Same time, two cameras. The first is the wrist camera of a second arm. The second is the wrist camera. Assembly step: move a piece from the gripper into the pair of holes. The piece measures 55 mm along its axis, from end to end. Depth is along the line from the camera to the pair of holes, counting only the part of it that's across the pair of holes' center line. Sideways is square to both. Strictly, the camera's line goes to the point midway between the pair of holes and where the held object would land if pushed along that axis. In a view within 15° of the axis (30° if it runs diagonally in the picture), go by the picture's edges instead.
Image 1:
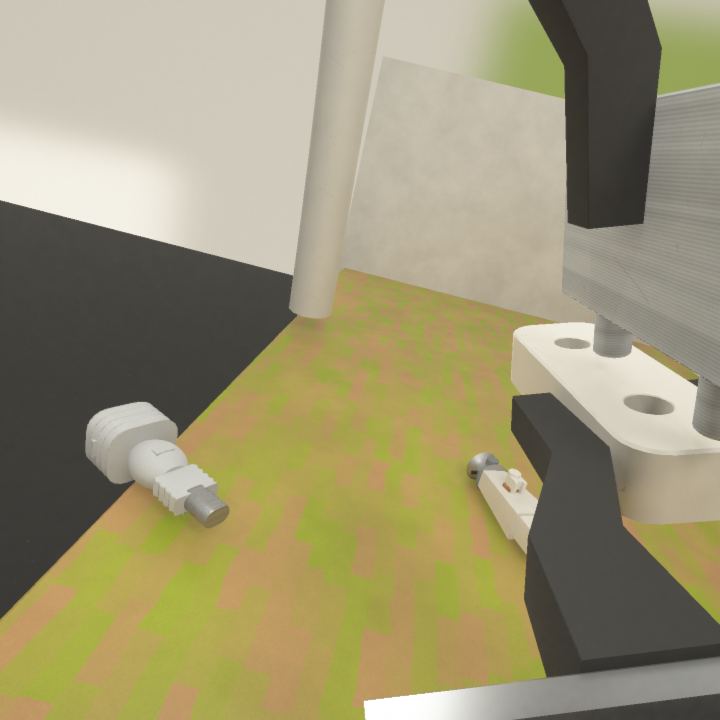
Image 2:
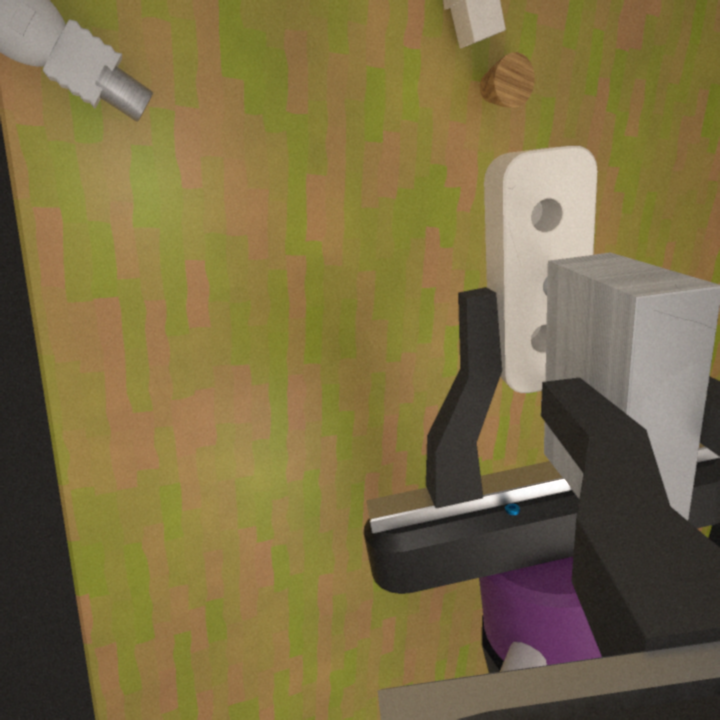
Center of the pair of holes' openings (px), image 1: (605, 368)
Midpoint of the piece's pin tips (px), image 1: (656, 385)
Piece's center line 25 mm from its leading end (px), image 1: (671, 266)
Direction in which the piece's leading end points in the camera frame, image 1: [0.11, 0.92, 0.37]
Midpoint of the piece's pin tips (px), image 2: (554, 344)
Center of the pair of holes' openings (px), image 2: (546, 279)
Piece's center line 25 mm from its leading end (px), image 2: (594, 375)
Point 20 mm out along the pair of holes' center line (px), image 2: (580, 294)
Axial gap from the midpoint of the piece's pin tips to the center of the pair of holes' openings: 4.5 mm
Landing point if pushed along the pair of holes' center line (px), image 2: (547, 340)
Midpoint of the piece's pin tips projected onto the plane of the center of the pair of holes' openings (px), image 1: (653, 404)
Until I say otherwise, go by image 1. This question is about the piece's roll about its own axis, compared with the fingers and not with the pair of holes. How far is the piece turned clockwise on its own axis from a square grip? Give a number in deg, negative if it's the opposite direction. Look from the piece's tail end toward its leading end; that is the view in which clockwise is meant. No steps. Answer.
-1
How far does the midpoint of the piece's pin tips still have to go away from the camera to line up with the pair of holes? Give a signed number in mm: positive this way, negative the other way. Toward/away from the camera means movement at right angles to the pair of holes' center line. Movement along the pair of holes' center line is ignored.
16.6
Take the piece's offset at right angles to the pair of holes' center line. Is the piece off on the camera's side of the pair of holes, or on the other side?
the camera's side
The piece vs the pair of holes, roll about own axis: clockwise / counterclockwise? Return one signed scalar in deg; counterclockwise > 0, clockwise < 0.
0
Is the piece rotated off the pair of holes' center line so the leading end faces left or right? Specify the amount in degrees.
2° right
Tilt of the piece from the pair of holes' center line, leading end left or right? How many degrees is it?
2° right
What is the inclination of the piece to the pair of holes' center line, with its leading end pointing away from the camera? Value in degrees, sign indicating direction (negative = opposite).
1
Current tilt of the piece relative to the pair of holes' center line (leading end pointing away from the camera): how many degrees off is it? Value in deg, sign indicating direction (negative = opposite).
1
